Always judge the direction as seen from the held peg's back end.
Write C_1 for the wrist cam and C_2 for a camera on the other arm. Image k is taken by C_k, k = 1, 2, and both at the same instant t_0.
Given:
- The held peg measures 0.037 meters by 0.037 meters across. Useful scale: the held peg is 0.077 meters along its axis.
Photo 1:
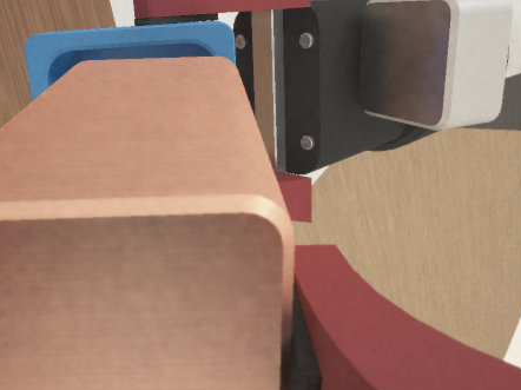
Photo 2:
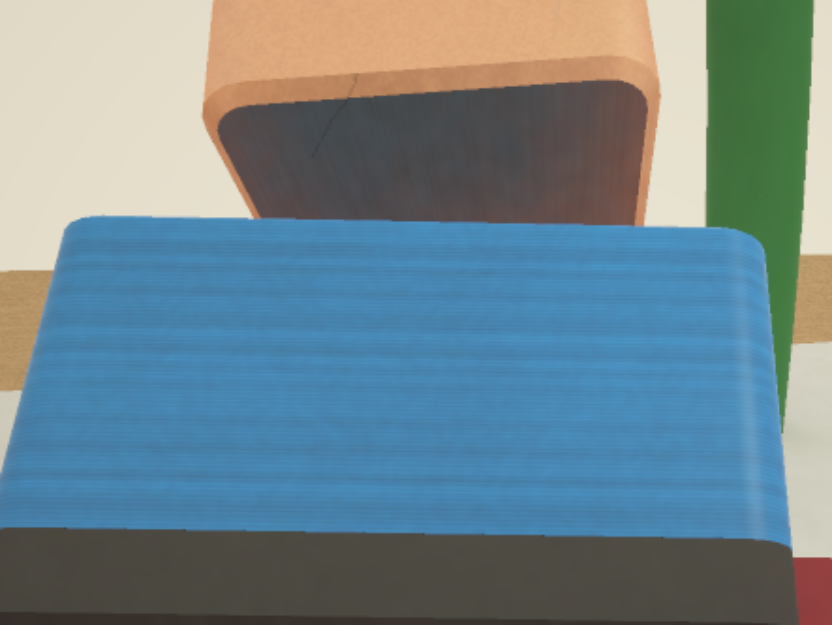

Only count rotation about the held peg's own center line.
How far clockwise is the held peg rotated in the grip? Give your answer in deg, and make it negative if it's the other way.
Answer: -2
